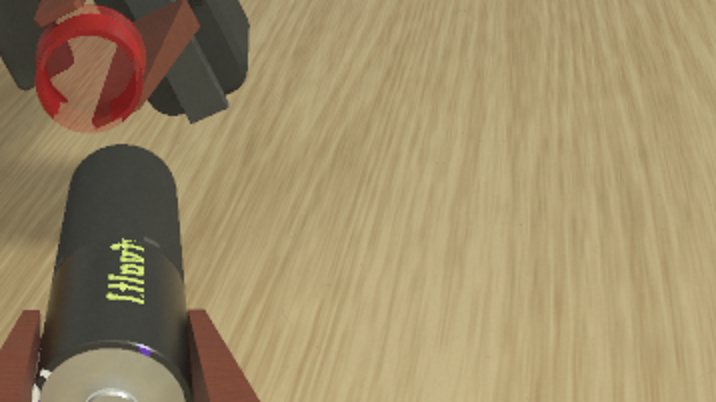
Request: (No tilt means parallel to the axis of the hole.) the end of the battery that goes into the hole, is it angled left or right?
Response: right

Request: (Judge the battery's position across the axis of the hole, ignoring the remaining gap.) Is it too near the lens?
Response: No

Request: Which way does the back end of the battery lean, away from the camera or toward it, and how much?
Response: Away from the camera, 2 degrees.

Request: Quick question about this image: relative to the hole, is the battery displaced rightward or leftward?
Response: It's displaced rightward.

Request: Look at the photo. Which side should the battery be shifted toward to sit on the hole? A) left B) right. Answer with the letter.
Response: A
